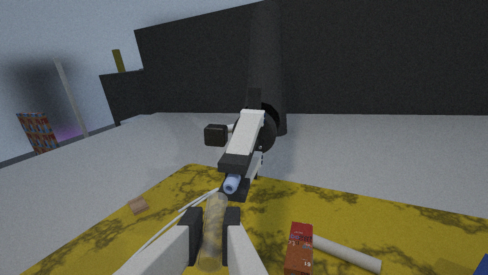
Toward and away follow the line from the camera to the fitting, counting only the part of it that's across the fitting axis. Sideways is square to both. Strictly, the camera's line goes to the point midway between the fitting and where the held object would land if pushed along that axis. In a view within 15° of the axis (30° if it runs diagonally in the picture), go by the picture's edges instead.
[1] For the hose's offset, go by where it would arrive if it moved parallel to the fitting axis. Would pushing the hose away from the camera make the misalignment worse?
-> Yes
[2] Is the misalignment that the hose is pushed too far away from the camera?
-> Yes
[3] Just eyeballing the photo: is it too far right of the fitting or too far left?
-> It's too far left.
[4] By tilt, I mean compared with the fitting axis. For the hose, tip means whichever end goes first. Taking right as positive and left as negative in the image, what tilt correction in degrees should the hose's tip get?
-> 14°
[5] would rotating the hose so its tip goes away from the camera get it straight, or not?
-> yes
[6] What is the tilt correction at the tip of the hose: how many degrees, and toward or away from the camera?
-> 4° away from the camera
